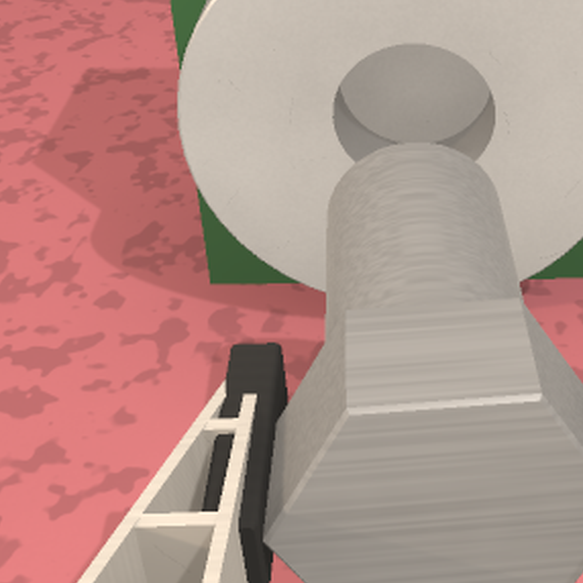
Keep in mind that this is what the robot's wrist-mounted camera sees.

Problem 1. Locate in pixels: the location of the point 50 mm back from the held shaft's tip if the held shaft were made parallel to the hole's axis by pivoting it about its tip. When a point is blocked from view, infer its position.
(404, 477)
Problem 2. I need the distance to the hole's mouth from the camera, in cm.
20.3 cm
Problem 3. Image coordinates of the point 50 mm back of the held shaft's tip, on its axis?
(441, 464)
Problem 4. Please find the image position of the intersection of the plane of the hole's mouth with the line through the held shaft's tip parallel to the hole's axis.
(418, 115)
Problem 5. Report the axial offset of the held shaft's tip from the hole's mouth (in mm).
31.0 mm
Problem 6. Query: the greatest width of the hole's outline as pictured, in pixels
163 px
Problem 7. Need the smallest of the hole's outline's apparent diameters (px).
140 px
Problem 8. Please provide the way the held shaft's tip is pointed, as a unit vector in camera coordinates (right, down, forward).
[-0.08, -0.42, 0.90]
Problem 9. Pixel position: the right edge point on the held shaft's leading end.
(500, 218)
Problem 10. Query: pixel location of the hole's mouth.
(414, 116)
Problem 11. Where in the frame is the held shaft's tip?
(414, 218)
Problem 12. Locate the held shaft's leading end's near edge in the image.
(417, 142)
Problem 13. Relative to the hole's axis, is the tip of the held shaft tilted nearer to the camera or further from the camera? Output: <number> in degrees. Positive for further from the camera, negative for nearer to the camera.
2
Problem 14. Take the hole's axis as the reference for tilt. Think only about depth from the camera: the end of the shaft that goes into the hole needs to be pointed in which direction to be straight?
Toward the camera
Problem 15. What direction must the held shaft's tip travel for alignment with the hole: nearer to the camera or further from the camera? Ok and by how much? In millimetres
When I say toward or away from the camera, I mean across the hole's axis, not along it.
further, 0.3 mm
